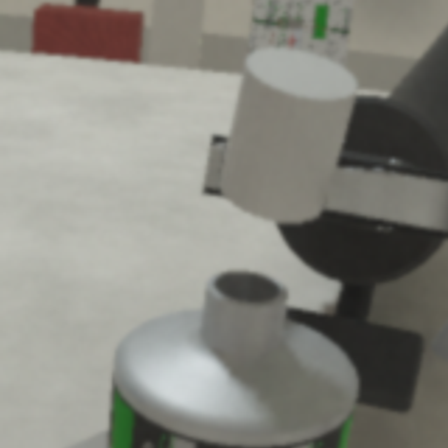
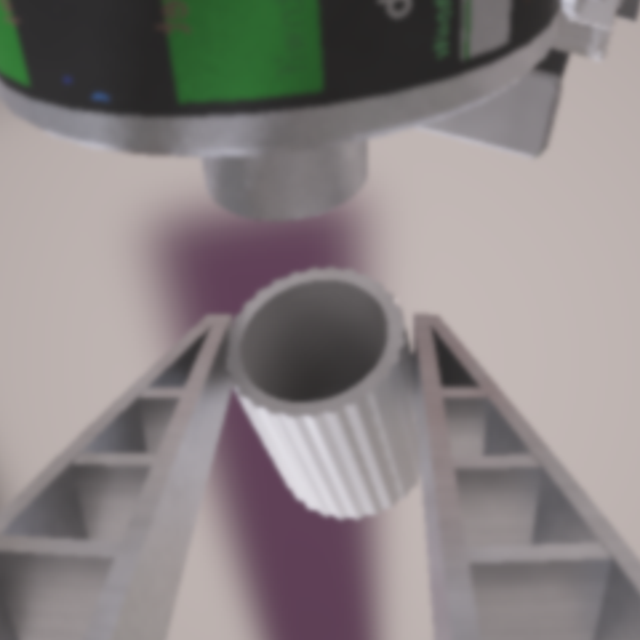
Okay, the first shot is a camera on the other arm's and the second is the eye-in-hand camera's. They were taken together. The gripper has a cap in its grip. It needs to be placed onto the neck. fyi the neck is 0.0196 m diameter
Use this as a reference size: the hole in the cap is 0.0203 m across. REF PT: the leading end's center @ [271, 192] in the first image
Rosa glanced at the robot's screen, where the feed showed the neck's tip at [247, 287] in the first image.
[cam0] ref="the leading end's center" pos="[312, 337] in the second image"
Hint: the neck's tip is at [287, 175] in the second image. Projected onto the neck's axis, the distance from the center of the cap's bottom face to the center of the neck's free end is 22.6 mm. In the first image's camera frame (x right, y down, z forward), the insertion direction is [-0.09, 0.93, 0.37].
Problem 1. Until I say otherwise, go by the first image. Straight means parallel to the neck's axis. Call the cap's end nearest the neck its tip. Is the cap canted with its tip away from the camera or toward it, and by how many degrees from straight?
Tip away from the camera, 11.1°
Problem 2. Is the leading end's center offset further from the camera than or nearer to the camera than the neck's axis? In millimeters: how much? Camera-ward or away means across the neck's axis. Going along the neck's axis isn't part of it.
4.1 mm further
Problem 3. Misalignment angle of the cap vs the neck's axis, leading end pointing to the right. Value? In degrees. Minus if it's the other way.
-6.0
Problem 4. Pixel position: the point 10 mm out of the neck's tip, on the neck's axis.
[252, 247]
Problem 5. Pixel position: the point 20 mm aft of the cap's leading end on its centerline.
[291, 115]
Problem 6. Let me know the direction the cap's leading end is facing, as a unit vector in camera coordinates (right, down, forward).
[-0.16, 0.82, 0.55]
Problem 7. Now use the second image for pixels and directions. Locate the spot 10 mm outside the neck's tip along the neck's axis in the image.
[293, 241]
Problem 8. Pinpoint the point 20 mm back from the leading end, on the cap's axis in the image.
[342, 415]
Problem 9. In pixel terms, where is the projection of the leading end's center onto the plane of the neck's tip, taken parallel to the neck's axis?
[299, 196]
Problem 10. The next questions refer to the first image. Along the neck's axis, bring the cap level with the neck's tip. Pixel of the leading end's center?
[259, 281]
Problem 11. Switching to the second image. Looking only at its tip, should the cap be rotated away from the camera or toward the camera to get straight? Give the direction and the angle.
Away from the camera, 8.4°
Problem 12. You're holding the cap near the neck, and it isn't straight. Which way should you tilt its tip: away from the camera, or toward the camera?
away
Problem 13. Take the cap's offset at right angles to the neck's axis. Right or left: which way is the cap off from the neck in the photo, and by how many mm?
Right, 1.2 mm
